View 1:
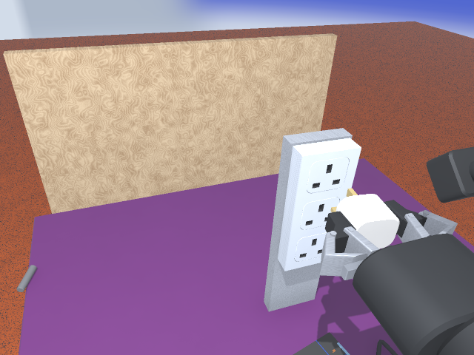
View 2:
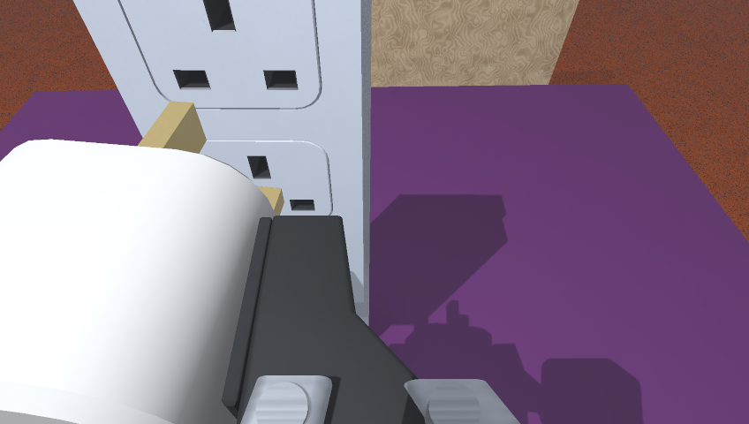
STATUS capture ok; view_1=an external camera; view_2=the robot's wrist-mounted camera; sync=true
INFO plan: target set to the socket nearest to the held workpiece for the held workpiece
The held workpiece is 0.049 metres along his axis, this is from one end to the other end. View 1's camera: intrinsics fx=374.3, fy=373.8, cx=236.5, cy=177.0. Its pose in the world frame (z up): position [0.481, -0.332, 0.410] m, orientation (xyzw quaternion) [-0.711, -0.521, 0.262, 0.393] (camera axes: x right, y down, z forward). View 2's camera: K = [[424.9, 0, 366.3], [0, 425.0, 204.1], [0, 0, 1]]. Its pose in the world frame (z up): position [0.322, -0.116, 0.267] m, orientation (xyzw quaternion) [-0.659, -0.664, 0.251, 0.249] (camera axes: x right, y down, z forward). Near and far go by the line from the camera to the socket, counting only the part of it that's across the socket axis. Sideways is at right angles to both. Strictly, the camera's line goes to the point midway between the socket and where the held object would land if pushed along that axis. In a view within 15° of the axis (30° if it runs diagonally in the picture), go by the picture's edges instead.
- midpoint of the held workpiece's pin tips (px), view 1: (347, 198)
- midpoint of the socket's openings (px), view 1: (327, 175)
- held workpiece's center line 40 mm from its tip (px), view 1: (369, 227)
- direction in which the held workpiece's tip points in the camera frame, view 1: [-0.21, -0.54, 0.81]
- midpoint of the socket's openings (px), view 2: (227, 44)
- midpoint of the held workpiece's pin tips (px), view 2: (202, 152)
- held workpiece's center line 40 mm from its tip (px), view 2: (83, 361)
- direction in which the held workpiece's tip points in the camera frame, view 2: [0.12, -0.74, 0.66]
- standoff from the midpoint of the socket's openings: 32.4 mm
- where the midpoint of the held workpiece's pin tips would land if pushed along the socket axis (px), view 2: (238, 61)
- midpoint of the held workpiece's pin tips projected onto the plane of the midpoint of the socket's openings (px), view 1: (328, 179)
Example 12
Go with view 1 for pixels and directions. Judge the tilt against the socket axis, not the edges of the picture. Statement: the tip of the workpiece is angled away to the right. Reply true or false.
true
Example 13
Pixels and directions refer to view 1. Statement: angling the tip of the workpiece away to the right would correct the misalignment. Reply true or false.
false
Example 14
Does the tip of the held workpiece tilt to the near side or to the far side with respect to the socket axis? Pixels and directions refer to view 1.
far side
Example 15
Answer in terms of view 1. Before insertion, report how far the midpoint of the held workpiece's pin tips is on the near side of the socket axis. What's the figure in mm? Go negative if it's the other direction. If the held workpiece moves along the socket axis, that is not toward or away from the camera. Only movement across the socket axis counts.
-4.2
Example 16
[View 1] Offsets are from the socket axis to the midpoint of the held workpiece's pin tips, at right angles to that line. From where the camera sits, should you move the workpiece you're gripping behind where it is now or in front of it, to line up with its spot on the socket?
In front
